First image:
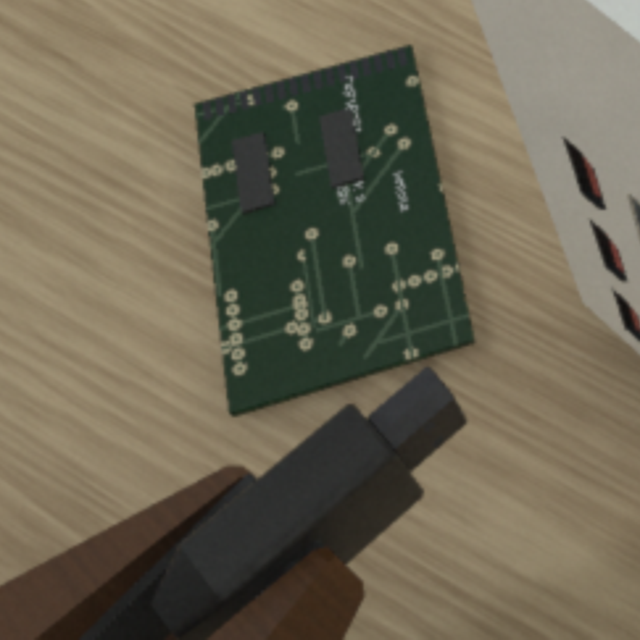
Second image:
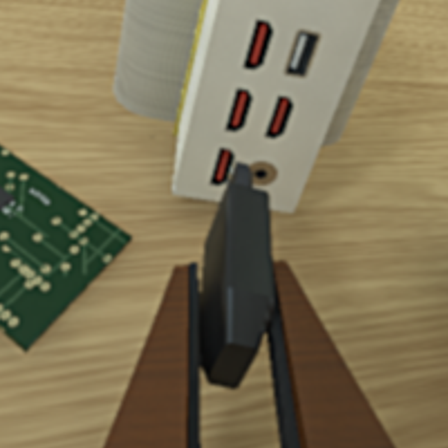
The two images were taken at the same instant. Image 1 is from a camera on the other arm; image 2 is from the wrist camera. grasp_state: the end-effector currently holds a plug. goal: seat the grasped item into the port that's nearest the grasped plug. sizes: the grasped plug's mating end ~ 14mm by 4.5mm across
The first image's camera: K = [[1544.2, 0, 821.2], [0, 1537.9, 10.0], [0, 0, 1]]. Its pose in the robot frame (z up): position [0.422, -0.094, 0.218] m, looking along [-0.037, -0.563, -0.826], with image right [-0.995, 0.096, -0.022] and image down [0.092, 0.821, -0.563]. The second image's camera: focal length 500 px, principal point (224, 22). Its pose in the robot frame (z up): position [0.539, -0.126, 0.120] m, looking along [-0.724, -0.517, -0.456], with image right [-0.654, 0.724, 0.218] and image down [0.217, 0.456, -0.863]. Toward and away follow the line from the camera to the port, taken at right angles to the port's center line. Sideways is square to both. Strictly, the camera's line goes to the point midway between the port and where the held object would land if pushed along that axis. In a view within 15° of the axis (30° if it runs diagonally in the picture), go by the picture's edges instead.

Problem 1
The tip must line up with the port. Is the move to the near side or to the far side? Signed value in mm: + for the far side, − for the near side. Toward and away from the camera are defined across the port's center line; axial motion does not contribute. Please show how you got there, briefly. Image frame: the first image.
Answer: The first image: tip at (450, 396), port at (610, 254)
The second image: tip at (236, 185), port at (239, 111)
Let g be the gap along the axis, d the offset away from the first image's camera, and s the offset downward in the first image
s ≈ -0.8 mm
In the first image it looks 25.3 mm out along the axis: 0.98 g + 0.21 d = 25.3
In the second image it looks -1.6 mm across the axis (right is positive): -0.64 d + 0.77 s = -1.6
Solving: g = 25.5 mm, d = 1.5 mm
So: -1.5
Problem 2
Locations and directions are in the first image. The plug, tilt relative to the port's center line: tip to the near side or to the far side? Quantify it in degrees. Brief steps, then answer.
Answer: If it were straight, the plug would be seen about 85° from end-on
It's seen about 86° from end-on
Its tail end leans 86 - 85 = 1° to the far side, so its tip points to the near side
So: near side, 1°
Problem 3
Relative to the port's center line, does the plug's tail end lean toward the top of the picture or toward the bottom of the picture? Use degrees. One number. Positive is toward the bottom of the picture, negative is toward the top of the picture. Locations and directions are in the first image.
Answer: -3
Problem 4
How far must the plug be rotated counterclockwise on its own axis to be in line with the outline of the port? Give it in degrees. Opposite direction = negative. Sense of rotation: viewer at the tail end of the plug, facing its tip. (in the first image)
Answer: 4
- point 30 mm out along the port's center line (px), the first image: (427, 427)
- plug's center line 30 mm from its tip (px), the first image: (239, 578)
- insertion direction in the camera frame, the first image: [0.67, -0.62, 0.41]
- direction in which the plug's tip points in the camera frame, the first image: [0.71, -0.59, 0.39]
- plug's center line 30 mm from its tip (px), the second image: (233, 318)
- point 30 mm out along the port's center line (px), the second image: (244, 199)
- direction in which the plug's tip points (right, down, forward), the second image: [0.04, -0.46, 0.89]
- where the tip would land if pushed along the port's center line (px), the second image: (233, 113)
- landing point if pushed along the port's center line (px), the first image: (604, 251)
